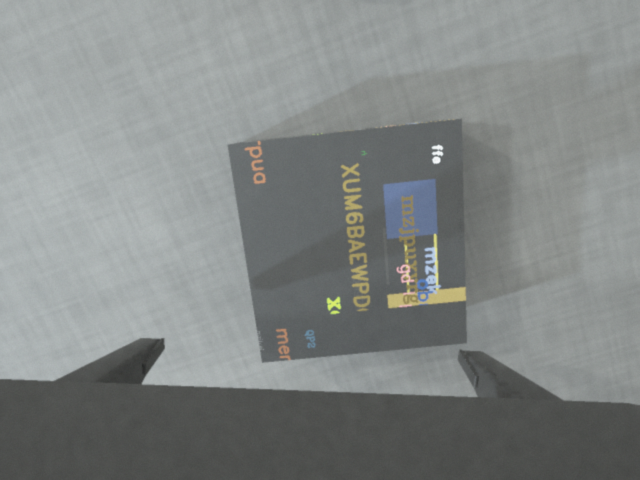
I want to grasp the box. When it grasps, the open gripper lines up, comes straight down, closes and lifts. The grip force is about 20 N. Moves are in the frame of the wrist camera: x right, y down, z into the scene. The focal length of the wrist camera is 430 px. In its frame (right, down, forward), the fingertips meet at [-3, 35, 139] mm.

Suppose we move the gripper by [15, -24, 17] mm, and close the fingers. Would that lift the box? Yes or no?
Yes

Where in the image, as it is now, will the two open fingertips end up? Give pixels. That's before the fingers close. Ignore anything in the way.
[222, 266] and [483, 277]
